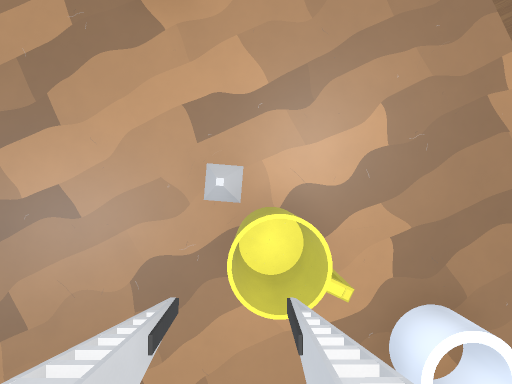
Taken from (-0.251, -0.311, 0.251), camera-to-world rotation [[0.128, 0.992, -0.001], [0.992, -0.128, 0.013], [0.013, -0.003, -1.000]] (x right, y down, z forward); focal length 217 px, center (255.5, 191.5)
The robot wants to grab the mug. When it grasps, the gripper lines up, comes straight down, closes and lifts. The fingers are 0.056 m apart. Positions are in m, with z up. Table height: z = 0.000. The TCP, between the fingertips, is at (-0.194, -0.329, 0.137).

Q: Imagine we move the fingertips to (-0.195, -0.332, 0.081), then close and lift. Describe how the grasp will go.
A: It's held firmly, and lifts cleanly.

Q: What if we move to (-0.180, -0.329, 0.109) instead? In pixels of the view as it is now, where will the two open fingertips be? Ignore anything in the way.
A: (196, 303) and (282, 303)

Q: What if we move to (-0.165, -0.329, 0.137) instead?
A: (186, 360) and (293, 359)
